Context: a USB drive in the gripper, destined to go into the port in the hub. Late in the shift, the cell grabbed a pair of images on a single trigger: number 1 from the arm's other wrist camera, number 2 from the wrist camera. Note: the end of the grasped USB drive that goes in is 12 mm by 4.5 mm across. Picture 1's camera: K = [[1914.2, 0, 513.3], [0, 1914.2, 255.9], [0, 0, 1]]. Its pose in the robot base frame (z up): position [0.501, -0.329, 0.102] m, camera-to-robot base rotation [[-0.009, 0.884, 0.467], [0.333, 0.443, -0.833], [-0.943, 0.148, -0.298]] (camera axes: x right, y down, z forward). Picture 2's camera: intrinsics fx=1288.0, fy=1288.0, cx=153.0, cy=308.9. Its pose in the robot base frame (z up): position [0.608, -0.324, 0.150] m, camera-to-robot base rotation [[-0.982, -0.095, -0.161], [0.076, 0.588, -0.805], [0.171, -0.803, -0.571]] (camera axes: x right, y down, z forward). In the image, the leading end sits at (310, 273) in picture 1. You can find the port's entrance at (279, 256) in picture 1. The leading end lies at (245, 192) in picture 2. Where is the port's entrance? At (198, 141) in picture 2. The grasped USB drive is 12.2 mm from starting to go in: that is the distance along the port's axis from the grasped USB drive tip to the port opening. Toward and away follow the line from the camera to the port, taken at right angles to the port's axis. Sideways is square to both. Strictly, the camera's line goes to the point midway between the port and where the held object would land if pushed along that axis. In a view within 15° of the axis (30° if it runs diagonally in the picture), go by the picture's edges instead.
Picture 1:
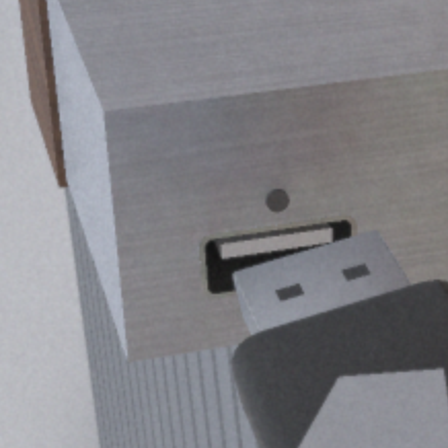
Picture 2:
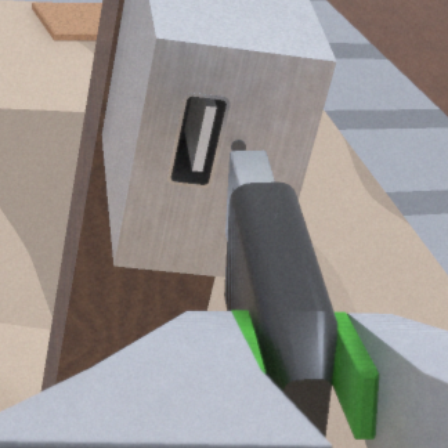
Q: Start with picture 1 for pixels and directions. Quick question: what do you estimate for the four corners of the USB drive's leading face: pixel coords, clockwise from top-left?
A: (231, 271), (377, 227), (387, 275), (243, 319)
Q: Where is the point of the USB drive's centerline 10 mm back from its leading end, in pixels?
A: (343, 333)
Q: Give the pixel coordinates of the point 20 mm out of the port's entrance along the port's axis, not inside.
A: (340, 371)
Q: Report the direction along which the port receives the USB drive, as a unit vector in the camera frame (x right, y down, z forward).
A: [-0.33, -0.44, 0.83]
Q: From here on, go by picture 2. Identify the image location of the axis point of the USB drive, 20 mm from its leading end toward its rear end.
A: (269, 284)
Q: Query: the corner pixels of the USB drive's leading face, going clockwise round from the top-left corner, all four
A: (229, 150), (266, 149), (260, 232), (224, 233)
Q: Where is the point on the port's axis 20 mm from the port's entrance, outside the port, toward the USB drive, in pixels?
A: (215, 223)
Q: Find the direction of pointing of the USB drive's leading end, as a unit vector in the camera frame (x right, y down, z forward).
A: [-0.08, -0.59, 0.81]
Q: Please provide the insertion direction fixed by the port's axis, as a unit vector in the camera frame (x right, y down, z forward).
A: [-0.08, -0.59, 0.81]
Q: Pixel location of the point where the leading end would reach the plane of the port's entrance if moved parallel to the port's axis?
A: (232, 144)
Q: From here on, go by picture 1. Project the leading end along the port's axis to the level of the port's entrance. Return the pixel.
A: (275, 208)
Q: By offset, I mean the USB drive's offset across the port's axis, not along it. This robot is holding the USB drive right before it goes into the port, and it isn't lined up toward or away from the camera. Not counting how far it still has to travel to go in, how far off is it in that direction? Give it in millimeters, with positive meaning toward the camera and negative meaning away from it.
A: +4.4 mm
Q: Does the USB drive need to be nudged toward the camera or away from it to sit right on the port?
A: Away from it
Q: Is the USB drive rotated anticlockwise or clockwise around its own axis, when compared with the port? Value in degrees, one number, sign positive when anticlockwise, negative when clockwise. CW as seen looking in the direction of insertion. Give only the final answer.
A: 9
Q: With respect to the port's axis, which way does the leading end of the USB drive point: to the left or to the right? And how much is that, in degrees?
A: 0 deg
